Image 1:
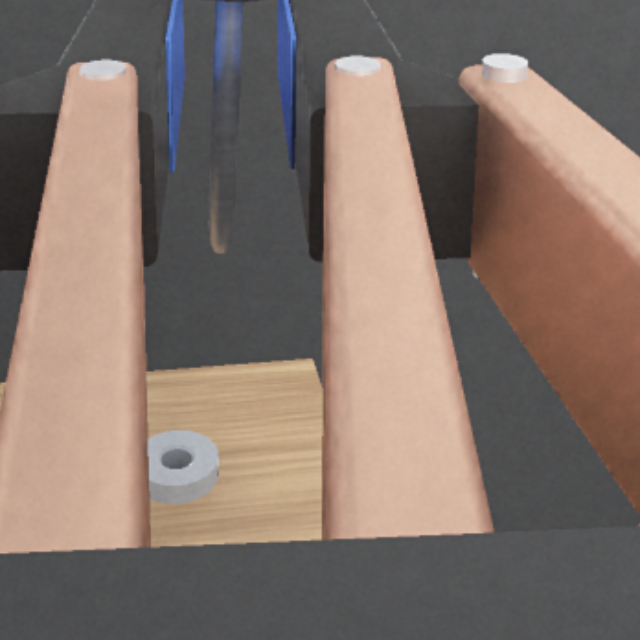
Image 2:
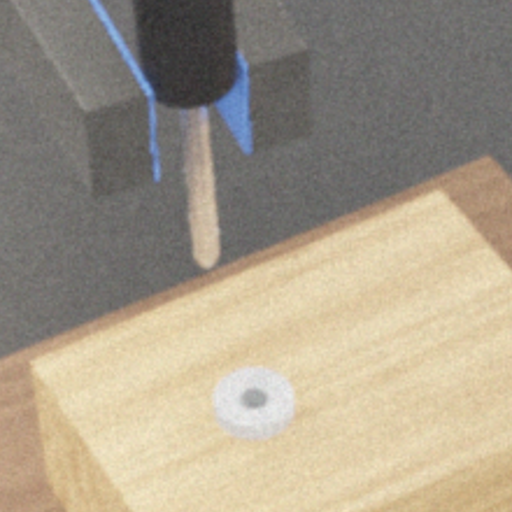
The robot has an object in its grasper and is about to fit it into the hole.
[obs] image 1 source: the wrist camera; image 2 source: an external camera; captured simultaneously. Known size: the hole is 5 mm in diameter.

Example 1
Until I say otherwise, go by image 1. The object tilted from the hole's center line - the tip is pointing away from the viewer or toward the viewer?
Toward
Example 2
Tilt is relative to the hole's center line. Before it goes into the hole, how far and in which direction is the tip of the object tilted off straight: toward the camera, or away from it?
1.8° toward the camera
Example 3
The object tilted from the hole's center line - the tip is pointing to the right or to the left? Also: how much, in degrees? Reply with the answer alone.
Left, 1.5 degrees
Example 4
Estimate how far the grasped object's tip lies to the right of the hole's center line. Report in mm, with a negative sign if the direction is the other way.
7
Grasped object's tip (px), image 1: (220, 250)
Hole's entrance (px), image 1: (176, 456)
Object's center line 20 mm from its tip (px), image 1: (224, 125)
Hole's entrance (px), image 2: (253, 397)
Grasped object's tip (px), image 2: (207, 262)
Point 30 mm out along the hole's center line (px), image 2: (246, 272)
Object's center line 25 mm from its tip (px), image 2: (196, 150)
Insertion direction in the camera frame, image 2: [0.00, 0.68, 0.73]
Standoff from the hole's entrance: 36 mm
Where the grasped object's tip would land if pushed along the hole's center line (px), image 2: (218, 412)
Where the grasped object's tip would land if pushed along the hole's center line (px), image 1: (218, 453)
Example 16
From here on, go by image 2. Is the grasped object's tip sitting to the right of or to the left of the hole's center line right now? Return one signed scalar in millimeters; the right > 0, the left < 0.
-6
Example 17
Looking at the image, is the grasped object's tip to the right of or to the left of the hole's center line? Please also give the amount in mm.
Left, 6 mm
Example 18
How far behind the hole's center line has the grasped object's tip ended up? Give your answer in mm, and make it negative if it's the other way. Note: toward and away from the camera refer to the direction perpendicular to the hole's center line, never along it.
-3
